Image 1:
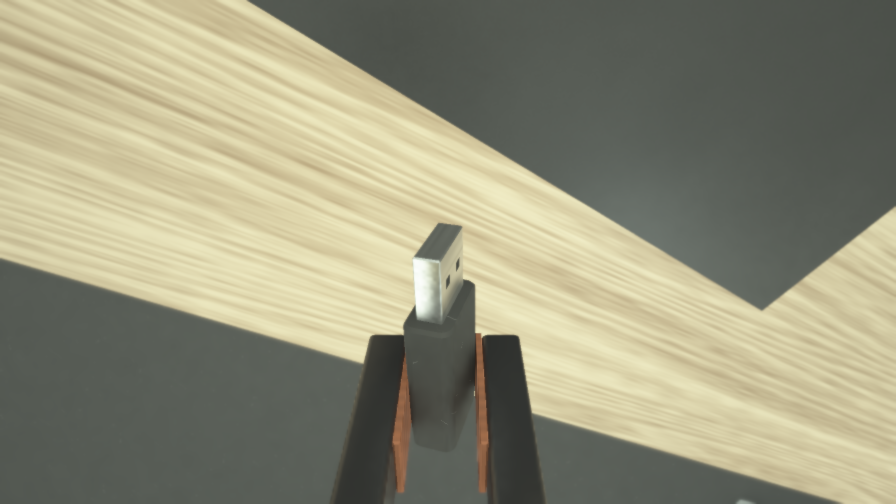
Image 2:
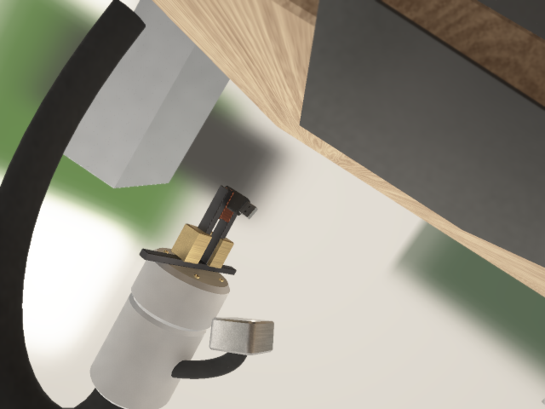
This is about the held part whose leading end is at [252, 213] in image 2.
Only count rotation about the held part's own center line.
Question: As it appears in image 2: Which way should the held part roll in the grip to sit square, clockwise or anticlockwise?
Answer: anticlockwise
